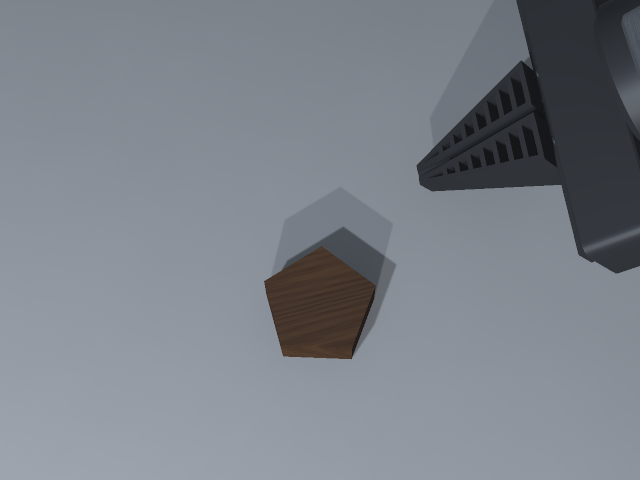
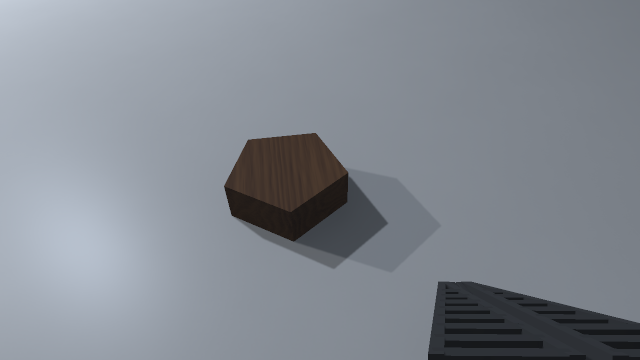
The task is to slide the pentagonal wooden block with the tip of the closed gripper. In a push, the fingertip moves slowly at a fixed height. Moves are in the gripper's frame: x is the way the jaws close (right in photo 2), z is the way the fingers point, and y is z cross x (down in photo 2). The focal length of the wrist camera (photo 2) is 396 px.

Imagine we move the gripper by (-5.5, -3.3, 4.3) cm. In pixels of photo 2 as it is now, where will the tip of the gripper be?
(293, 182)

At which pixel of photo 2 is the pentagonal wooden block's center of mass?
(287, 181)

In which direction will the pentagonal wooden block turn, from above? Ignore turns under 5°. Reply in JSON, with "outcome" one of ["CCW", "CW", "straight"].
{"outcome": "straight"}

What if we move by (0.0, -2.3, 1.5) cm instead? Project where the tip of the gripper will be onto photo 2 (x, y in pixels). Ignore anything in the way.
(443, 219)
